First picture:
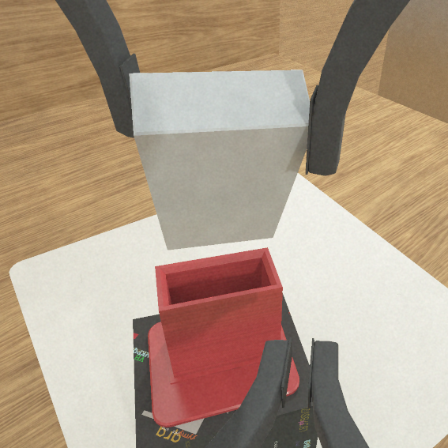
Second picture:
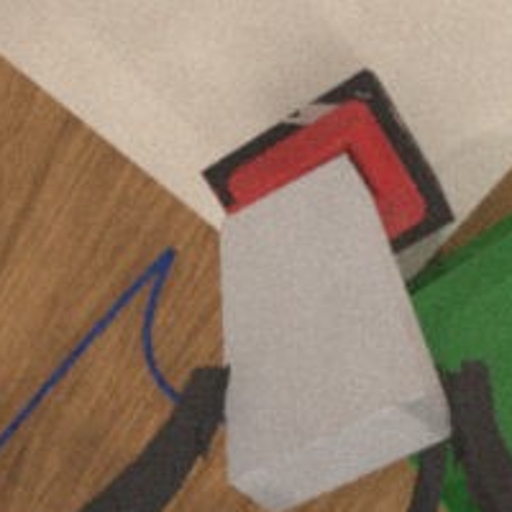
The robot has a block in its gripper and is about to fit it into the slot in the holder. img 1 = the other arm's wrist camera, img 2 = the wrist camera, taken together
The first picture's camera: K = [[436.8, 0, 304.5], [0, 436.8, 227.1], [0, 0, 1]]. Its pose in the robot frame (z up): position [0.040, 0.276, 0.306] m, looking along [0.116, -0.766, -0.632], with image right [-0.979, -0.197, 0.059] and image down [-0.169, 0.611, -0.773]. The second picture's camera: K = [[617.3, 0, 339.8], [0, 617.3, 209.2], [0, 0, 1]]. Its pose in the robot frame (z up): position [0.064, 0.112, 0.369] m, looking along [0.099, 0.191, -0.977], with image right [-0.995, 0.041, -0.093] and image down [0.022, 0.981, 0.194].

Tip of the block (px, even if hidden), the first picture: x=219, y=224
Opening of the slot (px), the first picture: x=217, y=276
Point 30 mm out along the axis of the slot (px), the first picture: x=212, y=223
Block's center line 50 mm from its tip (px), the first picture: x=221, y=164
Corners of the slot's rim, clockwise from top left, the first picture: x=164, y=270, x=261, y=254, x=271, y=282, x=168, y=301
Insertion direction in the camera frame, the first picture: [-0.06, 0.77, 0.63]
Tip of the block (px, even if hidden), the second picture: x=295, y=206
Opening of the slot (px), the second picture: x=307, y=206
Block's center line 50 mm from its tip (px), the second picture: x=320, y=333
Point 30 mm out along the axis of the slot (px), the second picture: x=292, y=225
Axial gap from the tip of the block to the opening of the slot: 25.5 mm
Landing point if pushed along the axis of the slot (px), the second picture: x=308, y=192
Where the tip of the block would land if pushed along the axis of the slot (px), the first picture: x=222, y=269
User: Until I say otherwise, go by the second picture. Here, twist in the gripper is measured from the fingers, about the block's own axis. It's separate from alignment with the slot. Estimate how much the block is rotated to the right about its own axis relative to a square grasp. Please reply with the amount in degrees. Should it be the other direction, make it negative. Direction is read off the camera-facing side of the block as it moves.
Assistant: -25
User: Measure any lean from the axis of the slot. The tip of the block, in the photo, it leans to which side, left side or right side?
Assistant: left
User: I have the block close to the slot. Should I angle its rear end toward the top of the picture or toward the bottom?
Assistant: Top
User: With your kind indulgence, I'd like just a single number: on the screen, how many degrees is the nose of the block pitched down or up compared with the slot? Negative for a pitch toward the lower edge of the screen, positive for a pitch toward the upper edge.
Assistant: +26°
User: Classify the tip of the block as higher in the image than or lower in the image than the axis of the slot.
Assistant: Higher
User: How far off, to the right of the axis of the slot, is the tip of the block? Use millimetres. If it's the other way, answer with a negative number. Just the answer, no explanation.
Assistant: 0.4
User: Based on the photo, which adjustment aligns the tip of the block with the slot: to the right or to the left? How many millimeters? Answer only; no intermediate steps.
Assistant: Left, 0.4 mm
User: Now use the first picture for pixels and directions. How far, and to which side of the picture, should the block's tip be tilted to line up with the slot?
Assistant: 2° to the right
